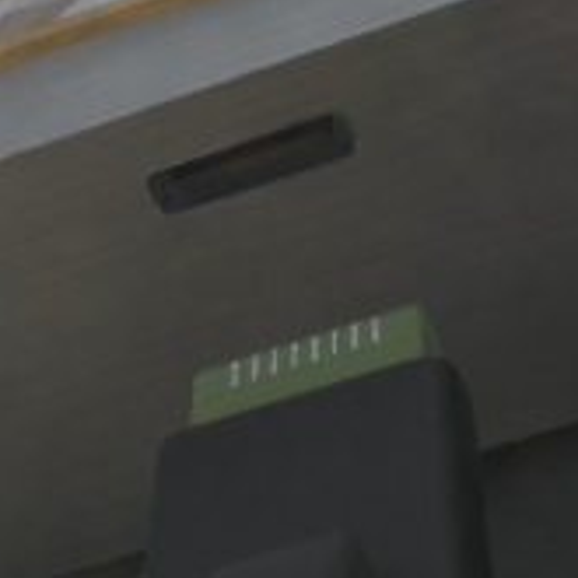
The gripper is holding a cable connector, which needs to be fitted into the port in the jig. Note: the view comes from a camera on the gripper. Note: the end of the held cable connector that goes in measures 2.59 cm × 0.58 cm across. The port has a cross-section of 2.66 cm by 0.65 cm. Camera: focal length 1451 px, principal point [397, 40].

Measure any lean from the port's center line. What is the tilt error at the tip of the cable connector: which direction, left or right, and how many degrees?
Left, 3°

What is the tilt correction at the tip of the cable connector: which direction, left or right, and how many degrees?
Right, 3°

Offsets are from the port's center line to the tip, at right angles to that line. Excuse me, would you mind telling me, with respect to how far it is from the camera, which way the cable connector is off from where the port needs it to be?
Too far from the camera

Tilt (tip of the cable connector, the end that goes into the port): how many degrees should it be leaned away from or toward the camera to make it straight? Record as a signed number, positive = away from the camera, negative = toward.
5°

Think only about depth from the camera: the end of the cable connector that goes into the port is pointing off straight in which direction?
Toward the camera

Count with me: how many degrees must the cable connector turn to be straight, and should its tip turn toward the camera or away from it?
5 degrees, away from the camera.

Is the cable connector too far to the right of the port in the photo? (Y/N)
Y

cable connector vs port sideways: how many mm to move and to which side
9.8 mm, left

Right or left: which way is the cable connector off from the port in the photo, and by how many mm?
Right, 9.8 mm
